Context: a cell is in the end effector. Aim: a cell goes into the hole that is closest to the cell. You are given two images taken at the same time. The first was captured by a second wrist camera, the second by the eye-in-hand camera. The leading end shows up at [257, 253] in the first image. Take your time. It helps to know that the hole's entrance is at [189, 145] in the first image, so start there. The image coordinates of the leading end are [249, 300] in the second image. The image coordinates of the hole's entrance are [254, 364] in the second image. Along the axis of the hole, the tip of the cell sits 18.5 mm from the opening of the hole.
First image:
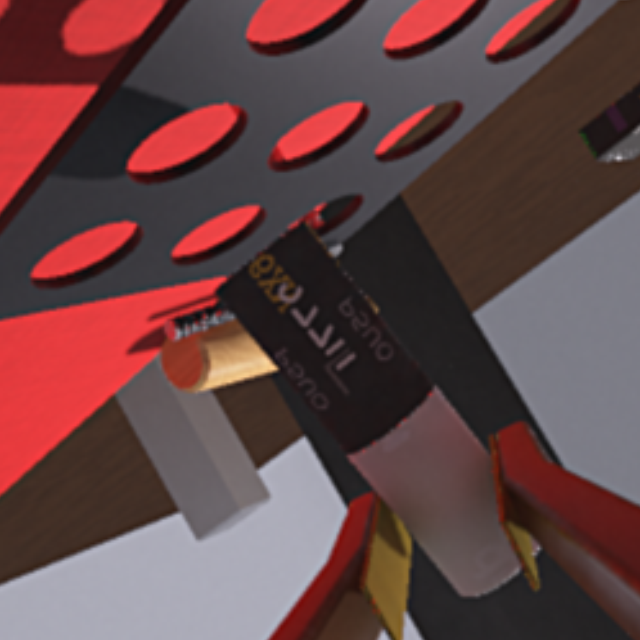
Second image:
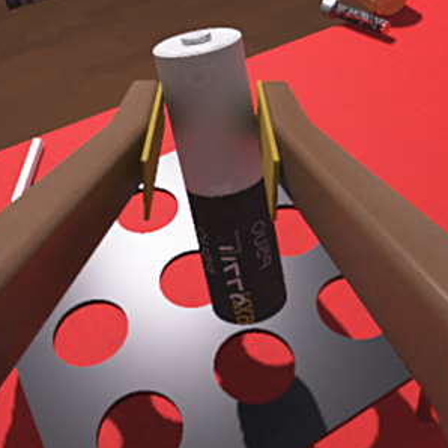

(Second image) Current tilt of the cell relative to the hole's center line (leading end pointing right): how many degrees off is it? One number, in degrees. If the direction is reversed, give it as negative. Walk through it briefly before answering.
Leading end at [249, 300]
50 mm back along its center line: [210, 108]
If it were straight, that would be at [233, 144]
The difference has a component of 20.5 px left
At about 4.94 px/mm, that's 20.5 / 4.94 = 4.1 mm
Its rear end leans asin(4.1 / 50) = 5° that way, so its leading end points right
So: 5
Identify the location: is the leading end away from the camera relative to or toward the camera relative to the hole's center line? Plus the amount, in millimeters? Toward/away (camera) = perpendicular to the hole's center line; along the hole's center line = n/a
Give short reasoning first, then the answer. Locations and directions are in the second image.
The second image: leading end at [249, 300], hole at [254, 364]
The first image: leading end at [257, 253], hole at [189, 145]
Let g be the gap along the axis, d the offset away from the second image's camera, and s the offset to the right in the second image
s ≈ 0.5 mm
In the second image it looks 14.2 mm out along the axis: 0.51 g + 0.86 d = 14.2
In the first image it looks 19.2 mm out along the axis: 0.92 g + 0.38 d + 0.09 s = 19.2
Solving: g = 18.5 mm, d = 5.5 mm
So: 5.5 mm away
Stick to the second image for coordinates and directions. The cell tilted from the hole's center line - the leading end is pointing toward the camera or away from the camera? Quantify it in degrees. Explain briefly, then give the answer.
Leading end at [249, 300]
50 mm back along its center line: [210, 108]
If it were straight, that would be at [233, 144]
The difference has a component of 48.0 px away from the camera
At about 3.15 px/mm, that's 48.0 / 3.15 = 15.2 mm
Its rear end leans asin(15.2 / 50) = 18° that way, so its leading end points toward the camera
So: 18 deg toward
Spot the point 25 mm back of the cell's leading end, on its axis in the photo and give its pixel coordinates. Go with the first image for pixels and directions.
[356, 377]
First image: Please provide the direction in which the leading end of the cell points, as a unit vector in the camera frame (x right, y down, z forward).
[-0.60, -0.77, -0.20]
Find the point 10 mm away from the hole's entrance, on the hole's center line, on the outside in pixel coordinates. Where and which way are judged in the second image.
[251, 341]
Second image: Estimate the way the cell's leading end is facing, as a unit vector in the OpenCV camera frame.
[0.19, 0.92, 0.35]
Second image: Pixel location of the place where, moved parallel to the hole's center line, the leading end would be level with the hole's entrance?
[254, 343]
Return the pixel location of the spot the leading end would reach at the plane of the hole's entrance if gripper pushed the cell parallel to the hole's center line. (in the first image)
[200, 155]
